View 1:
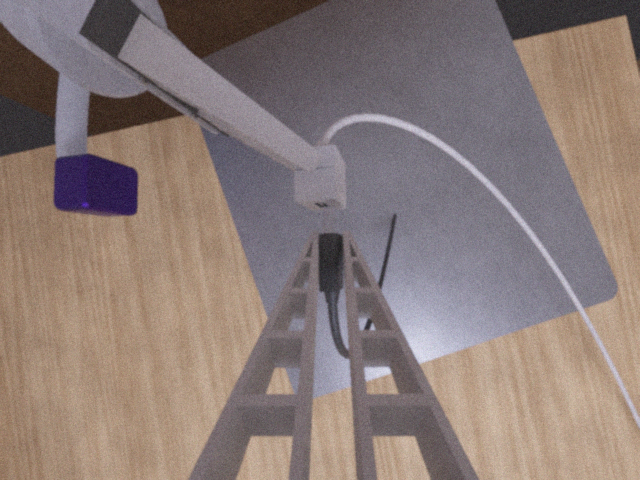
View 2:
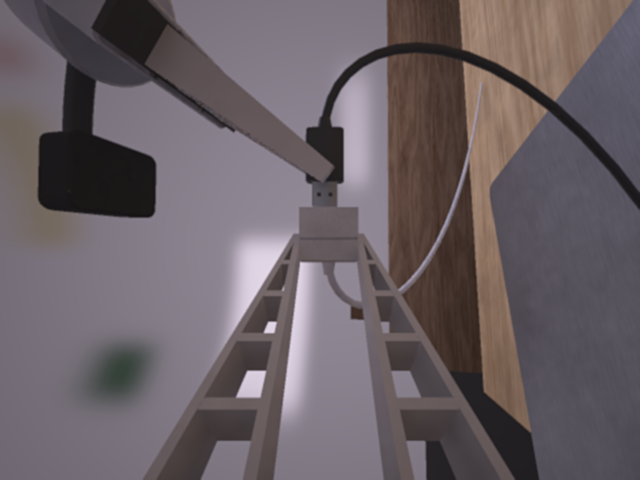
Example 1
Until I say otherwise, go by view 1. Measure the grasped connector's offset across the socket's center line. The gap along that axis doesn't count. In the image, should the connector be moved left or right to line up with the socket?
Left
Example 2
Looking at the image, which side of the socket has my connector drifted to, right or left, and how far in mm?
Right, 4.1 mm
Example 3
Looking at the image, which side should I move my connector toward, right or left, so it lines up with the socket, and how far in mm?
Left, 4.1 mm
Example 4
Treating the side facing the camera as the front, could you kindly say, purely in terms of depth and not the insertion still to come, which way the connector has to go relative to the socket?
Toward the back
